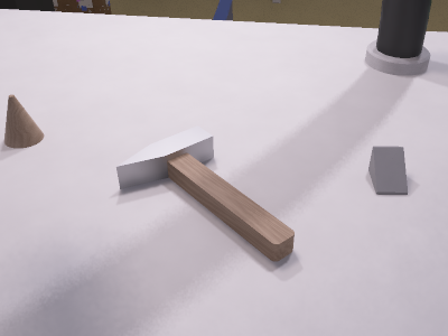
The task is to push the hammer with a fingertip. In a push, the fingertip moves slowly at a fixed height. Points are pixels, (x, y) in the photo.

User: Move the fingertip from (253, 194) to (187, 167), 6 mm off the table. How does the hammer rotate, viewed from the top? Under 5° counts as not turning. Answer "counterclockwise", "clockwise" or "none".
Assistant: clockwise
